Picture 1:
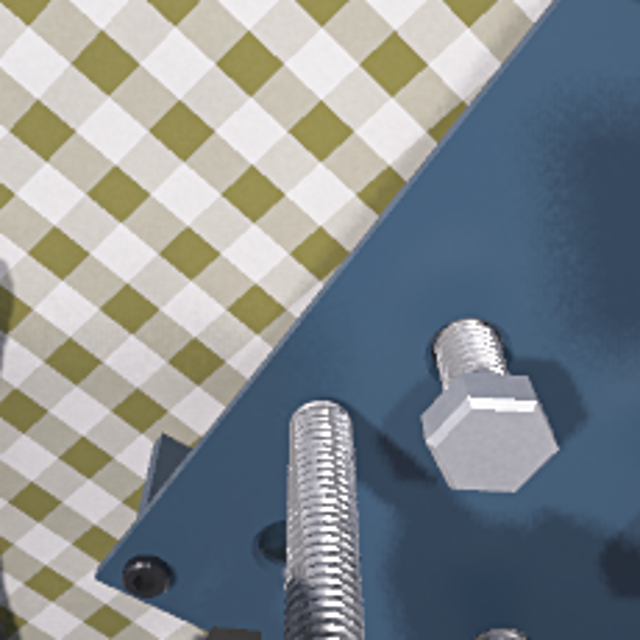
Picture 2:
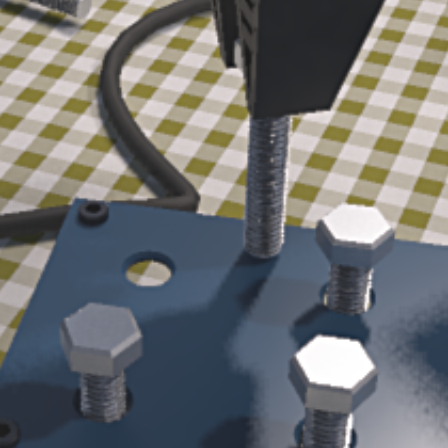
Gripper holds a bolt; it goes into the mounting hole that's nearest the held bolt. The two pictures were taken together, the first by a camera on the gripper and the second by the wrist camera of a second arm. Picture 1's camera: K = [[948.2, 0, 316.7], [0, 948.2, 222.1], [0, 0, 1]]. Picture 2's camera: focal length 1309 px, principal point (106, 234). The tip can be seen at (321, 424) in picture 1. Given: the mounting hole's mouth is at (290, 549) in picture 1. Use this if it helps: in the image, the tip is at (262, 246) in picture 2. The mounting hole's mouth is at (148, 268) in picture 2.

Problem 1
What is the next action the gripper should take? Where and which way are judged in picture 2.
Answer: Move the bolt 22.5 mm left and 6.0 mm closer to the camera. Then push it straight in.
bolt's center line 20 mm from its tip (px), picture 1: (322, 543)
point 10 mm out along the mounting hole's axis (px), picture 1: (289, 608)
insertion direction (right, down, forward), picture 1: [-0.01, -0.45, 0.89]
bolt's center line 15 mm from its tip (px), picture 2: (266, 186)
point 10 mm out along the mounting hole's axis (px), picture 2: (148, 228)
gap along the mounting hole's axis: 1.6 mm
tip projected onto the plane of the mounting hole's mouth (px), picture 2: (262, 252)
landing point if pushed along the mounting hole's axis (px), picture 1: (321, 416)
